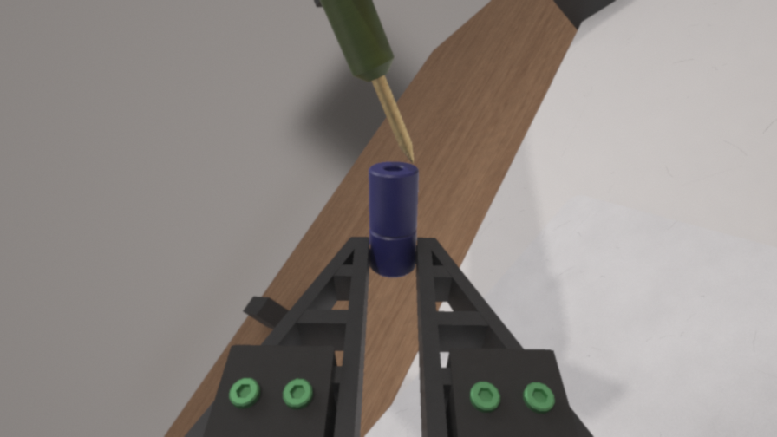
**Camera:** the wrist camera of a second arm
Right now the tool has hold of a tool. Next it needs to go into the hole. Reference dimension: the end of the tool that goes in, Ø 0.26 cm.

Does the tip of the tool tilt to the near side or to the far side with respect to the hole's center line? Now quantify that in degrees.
Far side, 4°
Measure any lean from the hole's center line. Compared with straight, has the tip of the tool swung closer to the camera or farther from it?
farther
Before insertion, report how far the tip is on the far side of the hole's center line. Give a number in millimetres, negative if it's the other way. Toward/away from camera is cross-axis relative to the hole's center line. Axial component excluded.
-3.8
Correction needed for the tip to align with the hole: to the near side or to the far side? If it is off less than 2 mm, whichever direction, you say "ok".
Far side
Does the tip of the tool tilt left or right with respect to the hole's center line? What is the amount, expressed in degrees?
Right, 23°
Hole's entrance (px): (393,168)
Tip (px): (413,162)
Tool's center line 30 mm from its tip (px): (348,6)
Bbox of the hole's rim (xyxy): [383, 165, 403, 170]
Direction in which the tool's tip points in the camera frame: [0.39, 0.83, 0.41]
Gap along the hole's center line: 2.3 mm
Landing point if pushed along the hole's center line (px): (412,173)
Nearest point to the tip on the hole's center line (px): (393,157)
